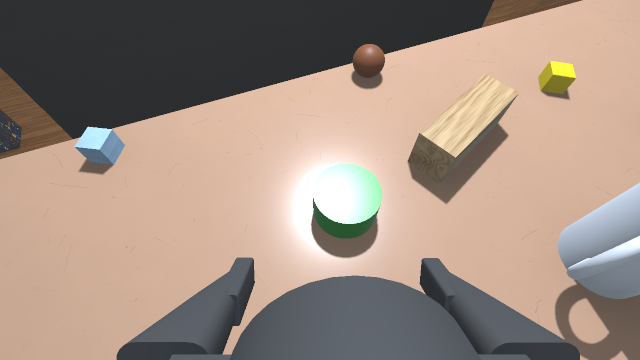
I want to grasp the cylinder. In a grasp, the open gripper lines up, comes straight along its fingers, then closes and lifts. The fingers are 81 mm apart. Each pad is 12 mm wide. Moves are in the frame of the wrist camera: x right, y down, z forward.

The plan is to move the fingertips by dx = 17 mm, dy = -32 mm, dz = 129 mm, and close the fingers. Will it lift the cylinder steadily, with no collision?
Yes

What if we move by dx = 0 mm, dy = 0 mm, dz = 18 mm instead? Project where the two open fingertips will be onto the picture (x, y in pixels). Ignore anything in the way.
[261, 261] and [409, 261]

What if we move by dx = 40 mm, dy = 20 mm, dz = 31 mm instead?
[334, 289] and [472, 289]
